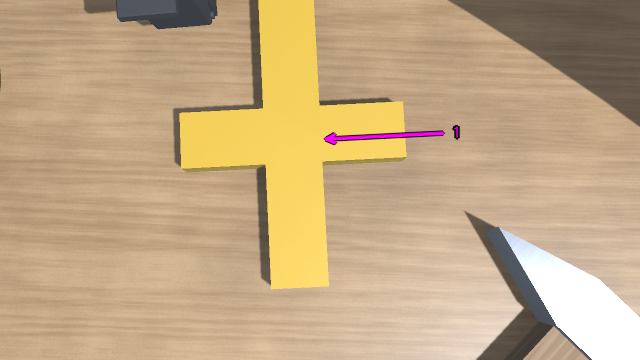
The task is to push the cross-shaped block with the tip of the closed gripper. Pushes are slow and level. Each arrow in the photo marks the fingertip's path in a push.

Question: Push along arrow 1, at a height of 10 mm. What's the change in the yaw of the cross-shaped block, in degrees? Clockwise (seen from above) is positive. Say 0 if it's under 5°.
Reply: 0
